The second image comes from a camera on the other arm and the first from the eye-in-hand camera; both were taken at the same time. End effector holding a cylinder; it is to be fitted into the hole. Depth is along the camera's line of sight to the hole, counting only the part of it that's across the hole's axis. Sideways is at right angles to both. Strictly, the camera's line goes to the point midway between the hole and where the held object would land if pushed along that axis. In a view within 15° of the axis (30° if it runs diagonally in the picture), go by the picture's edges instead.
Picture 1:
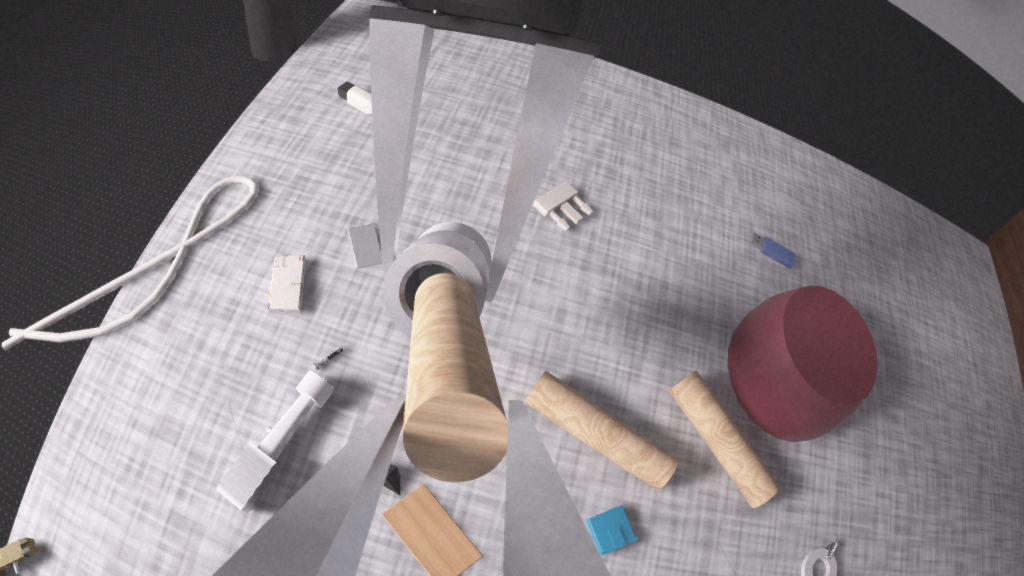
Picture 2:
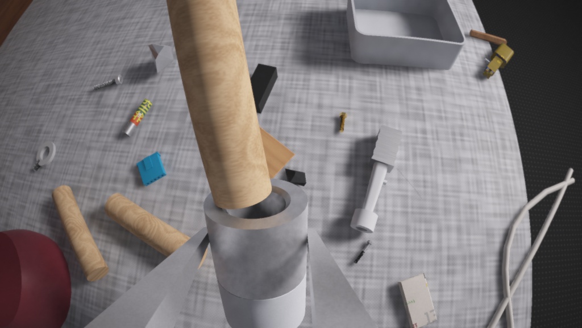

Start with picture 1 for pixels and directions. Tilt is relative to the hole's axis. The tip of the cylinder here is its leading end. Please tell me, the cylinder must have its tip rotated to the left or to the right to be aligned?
To the right.
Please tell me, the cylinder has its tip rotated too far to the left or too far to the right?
Too far to the left.
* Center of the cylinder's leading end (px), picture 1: [444, 302]
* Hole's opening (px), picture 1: [433, 294]
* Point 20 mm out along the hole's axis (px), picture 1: [425, 309]
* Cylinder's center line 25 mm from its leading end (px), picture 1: [446, 323]
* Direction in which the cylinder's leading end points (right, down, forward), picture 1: [-0.15, -0.28, 0.95]
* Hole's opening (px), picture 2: [255, 199]
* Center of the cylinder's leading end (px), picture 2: [242, 193]
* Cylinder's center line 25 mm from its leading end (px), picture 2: [228, 135]
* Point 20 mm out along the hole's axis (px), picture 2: [252, 153]
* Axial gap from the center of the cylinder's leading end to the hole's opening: 2 mm
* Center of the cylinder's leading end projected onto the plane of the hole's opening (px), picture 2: [243, 197]
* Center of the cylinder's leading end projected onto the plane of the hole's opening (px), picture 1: [445, 301]
